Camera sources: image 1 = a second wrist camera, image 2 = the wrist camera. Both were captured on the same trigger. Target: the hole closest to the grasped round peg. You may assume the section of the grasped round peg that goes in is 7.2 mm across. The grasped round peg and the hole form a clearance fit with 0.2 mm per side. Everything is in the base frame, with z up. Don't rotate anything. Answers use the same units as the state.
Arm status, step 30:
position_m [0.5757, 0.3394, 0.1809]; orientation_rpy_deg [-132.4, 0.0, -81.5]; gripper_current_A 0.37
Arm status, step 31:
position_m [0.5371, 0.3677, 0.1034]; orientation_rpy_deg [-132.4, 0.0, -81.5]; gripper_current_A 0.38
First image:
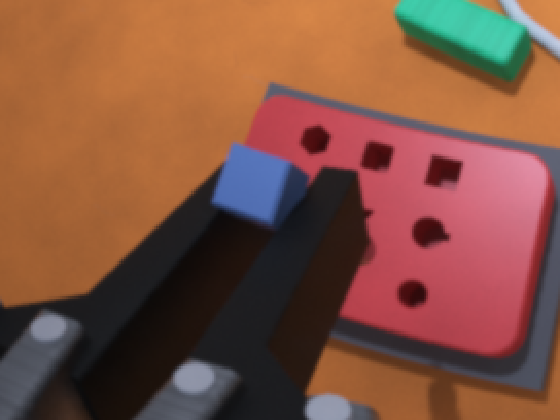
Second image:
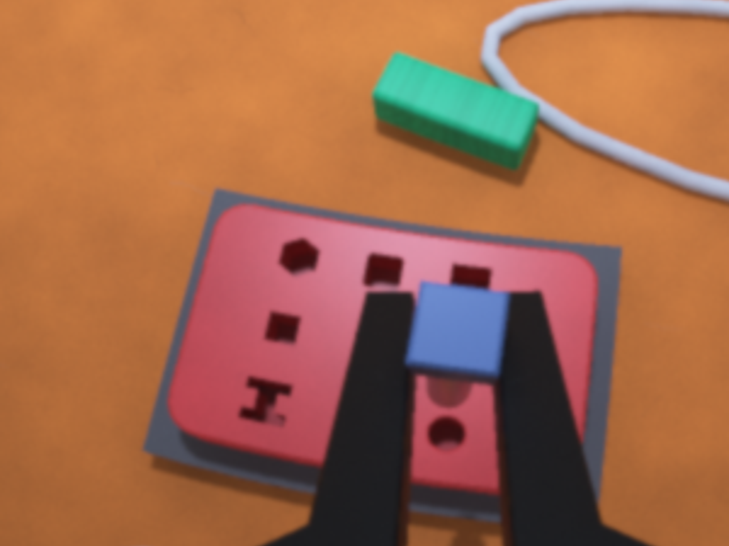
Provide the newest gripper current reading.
0.38 A
